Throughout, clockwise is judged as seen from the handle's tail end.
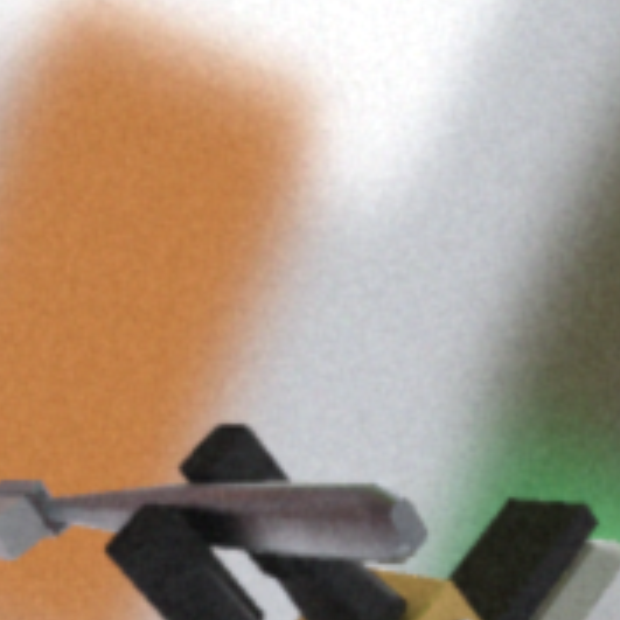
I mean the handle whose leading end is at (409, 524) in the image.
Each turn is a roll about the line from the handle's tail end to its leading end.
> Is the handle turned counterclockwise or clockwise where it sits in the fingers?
Counterclockwise
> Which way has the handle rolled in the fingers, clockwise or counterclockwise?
Counterclockwise
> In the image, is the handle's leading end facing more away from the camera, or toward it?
Toward
